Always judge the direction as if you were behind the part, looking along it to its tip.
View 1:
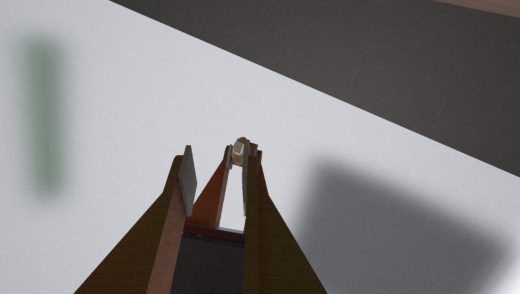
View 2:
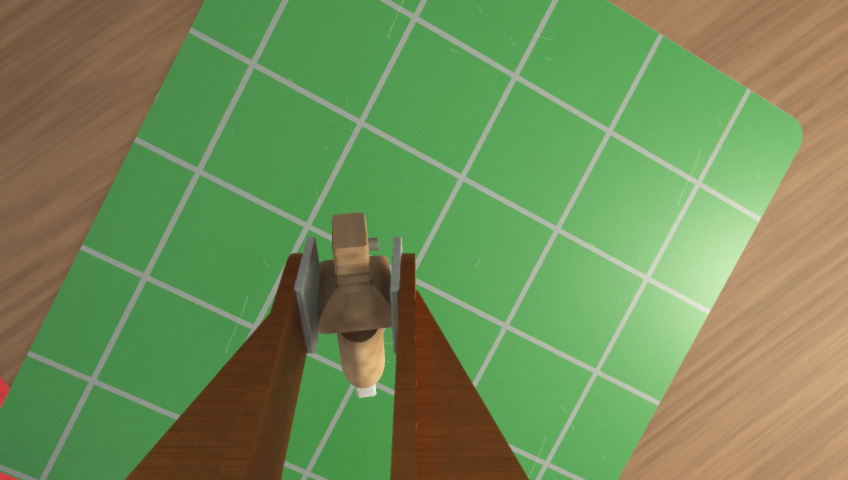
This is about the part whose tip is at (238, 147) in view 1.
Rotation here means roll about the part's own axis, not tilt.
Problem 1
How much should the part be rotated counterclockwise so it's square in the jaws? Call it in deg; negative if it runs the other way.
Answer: -8
